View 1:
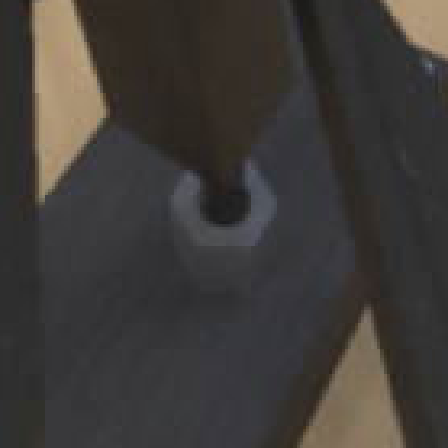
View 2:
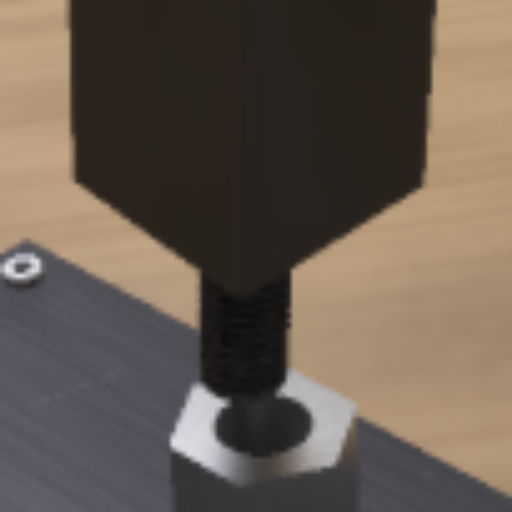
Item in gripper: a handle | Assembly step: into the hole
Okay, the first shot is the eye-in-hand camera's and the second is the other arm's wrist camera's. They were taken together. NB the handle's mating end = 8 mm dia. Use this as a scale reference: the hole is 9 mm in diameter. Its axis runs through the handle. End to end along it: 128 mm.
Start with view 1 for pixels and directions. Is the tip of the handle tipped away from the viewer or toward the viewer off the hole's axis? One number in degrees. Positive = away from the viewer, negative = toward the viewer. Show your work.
If it were straight, the handle would be seen about 32° from end-on
It's seen about 28° from end-on
Its back end leans 32 - 28 = 4° toward the viewer, so its tip points away from the viewer
=> 4
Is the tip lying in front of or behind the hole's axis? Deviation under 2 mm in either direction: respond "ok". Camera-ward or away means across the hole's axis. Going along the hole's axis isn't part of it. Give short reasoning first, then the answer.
View 1: tip at (221, 171), hole at (223, 200)
View 2: tip at (243, 374), hole at (263, 424)
Let g be the gap along the axis, d the offset away from view 1's camera, and s the offset to the right in view 1
s ≈ -0.2 mm
In view 1 it looks 4.2 mm out along the axis: 0.51 g + 0.86 d = 4.2
In view 2 it looks 4.6 mm out along the axis: 0.78 g + 0.14 d + 0.61 s = 4.6
Solving: g = 5.8 mm, d = 1.4 mm
=> ok
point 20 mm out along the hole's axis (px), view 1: (220, 127)
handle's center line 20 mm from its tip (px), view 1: (204, 105)
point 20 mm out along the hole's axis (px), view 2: (254, 242)
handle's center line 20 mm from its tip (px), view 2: (246, 201)
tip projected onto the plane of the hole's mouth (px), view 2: (245, 424)
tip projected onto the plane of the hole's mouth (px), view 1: (222, 191)
